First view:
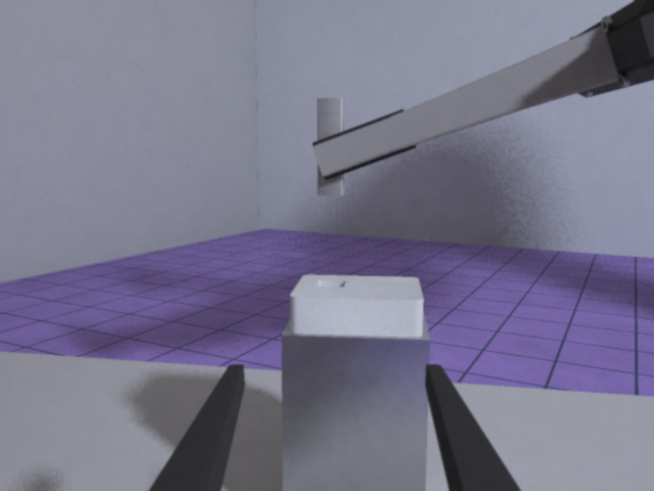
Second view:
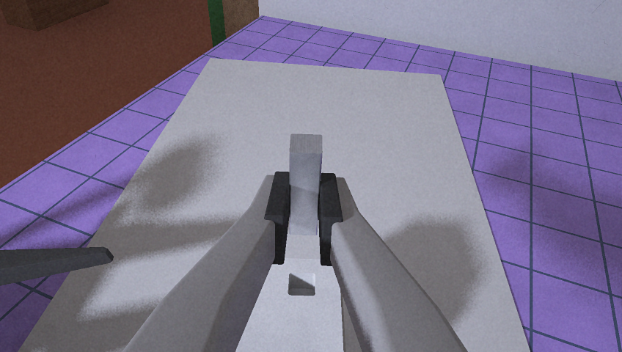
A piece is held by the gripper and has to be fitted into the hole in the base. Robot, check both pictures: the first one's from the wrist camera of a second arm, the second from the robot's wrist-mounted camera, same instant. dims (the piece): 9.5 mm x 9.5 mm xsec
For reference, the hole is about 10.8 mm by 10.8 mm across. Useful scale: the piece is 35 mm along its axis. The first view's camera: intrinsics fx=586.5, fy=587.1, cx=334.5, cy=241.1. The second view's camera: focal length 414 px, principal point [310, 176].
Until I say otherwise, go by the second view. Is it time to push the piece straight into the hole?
Yes. It's lined up and straight, so slide it straight in.

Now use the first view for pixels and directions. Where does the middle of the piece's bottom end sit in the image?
[330, 194]

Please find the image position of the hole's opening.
[330, 283]

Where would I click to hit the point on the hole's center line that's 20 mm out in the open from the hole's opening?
[331, 231]

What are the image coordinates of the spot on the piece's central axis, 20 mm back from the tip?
[331, 140]

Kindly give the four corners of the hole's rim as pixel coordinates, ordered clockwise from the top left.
[318, 280], [345, 280], [343, 287], [315, 286]

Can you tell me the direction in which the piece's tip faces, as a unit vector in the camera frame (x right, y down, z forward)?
[0.00, 0.99, 0.15]

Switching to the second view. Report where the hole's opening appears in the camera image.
[302, 283]

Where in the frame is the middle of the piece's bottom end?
[303, 224]

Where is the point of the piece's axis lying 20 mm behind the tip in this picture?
[305, 181]

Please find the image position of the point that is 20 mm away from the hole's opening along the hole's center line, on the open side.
[303, 251]

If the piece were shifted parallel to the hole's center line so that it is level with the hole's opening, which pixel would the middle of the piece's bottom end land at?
[301, 283]

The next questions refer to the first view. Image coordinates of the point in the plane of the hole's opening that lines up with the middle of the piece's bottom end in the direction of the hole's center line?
[330, 283]
